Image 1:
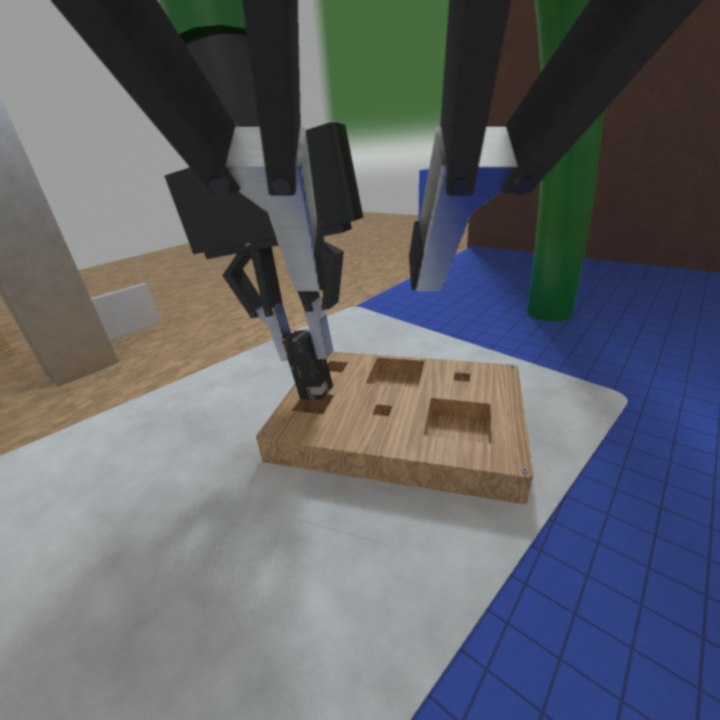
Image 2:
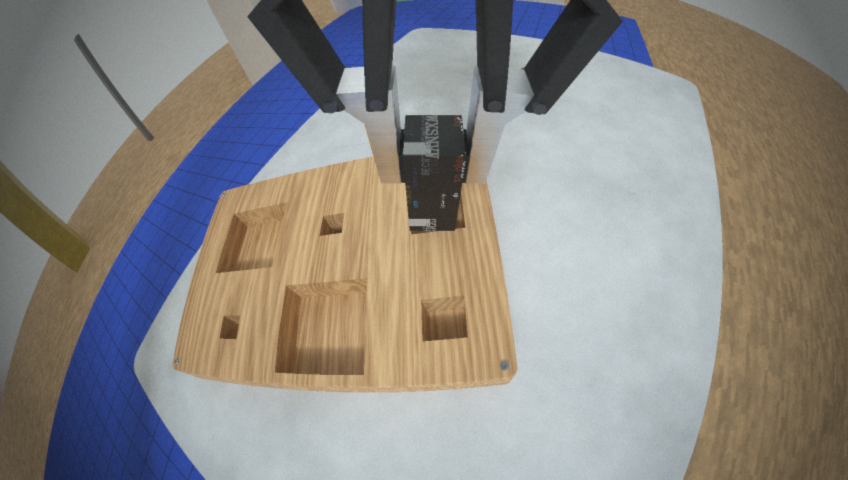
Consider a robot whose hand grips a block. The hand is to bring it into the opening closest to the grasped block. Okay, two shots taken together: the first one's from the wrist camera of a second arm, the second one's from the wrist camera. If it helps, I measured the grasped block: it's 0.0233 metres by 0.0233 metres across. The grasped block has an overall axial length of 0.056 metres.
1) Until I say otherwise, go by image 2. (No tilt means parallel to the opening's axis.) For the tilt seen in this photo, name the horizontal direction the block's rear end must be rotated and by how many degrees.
Left, 9°
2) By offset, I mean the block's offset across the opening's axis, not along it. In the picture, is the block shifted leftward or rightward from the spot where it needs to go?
It's shifted leftward.
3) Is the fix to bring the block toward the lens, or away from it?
Away from the lens, 5.9 mm.
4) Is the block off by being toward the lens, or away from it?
Toward the lens, 5.9 mm.
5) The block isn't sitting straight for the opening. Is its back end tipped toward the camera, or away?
Toward
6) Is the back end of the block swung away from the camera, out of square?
No
